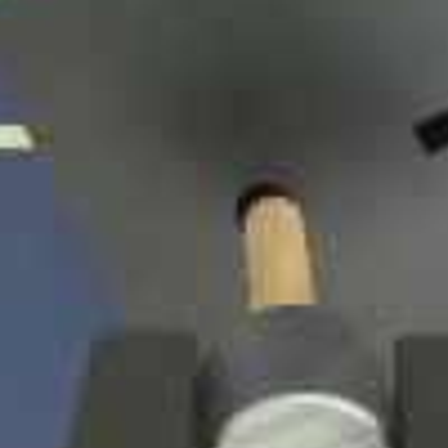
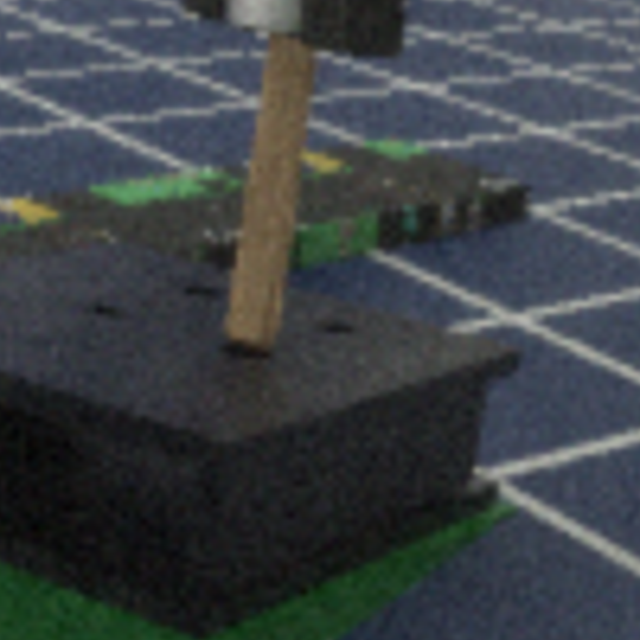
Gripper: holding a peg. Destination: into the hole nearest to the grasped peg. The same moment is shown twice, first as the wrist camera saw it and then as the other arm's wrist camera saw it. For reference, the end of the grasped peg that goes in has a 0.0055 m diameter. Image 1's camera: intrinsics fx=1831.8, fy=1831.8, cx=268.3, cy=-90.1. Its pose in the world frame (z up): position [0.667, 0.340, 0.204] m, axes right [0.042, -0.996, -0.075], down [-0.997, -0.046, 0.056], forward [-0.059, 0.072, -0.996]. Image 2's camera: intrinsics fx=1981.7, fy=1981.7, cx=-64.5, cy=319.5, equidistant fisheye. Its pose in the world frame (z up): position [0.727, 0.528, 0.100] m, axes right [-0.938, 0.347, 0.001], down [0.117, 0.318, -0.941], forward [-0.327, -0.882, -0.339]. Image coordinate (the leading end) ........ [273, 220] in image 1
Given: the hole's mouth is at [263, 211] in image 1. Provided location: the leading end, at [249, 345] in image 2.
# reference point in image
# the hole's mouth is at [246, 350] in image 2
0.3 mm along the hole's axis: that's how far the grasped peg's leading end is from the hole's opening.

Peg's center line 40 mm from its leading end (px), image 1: [295, 426]
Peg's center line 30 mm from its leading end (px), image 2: [289, 73]
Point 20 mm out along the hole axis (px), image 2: [269, 170]
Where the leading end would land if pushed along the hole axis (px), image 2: [248, 348]
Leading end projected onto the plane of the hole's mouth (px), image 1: [273, 219]
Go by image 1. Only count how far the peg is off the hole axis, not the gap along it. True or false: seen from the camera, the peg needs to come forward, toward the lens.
True
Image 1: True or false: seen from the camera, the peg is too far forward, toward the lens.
False
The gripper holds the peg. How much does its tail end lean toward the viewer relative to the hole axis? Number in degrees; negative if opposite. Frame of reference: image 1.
-4
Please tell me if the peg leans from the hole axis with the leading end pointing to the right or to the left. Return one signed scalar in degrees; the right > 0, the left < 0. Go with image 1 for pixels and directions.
-4
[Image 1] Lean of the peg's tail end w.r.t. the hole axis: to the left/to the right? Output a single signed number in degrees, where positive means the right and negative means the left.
+4
